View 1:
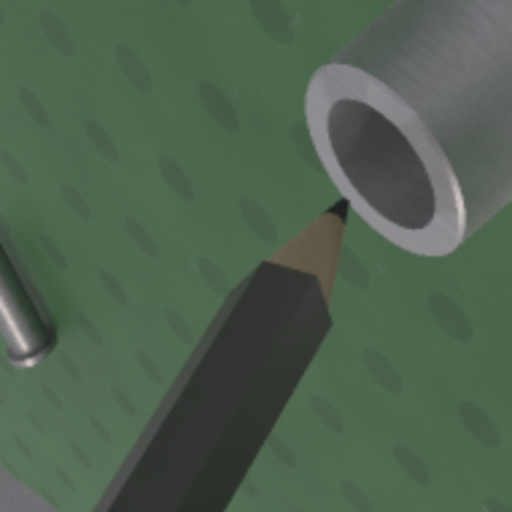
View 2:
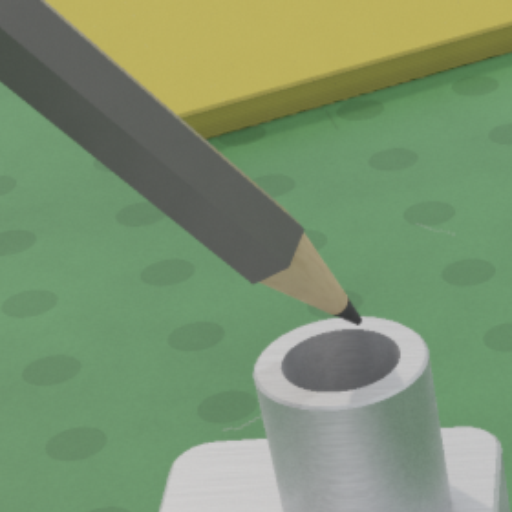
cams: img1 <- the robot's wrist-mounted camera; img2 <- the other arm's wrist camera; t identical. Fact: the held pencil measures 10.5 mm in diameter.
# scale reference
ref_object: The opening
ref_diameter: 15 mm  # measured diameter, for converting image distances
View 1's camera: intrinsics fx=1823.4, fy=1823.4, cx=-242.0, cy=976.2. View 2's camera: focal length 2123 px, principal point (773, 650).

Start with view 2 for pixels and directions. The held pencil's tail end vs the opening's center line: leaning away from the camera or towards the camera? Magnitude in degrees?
19° towards

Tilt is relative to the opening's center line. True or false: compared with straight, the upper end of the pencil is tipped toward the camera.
True

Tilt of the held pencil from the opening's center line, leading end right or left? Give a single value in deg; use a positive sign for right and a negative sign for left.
30

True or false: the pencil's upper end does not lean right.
true

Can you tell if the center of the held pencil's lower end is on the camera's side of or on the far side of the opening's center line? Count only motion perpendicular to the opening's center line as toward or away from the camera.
far side

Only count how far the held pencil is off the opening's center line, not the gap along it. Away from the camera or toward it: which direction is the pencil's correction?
Toward the camera.
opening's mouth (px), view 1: (380, 165)
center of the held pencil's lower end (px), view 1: (344, 202)
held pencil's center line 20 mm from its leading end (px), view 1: (274, 318)
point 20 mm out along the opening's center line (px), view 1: (222, 302)
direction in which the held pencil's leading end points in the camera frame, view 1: [0.48, -0.75, 0.45]
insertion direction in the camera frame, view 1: [0.76, -0.65, -0.07]
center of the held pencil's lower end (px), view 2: (359, 321)
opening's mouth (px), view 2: (341, 360)
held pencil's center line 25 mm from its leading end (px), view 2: (233, 216)
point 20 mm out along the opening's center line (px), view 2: (314, 217)
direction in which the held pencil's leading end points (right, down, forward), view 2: [0.43, 0.37, 0.82]
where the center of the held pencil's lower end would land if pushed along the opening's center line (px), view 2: (362, 338)
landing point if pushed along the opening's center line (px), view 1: (363, 185)

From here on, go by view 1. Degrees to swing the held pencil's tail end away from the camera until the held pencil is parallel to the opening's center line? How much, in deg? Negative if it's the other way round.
33

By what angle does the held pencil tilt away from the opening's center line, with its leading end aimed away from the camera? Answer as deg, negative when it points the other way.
33
